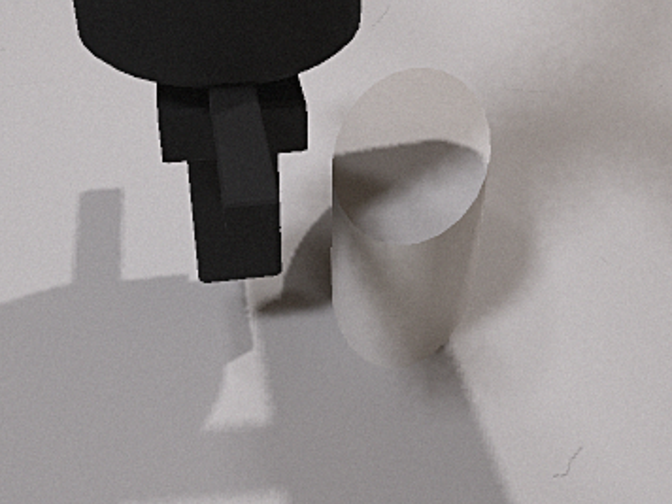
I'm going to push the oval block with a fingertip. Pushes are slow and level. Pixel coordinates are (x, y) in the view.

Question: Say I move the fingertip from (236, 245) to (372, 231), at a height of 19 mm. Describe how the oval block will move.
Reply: It slides, and turns counterclockwise by about 15° (seen from above).

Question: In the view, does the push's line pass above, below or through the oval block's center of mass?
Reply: Below it

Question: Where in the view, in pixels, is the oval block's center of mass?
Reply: (409, 204)

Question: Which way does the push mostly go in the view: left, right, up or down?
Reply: right
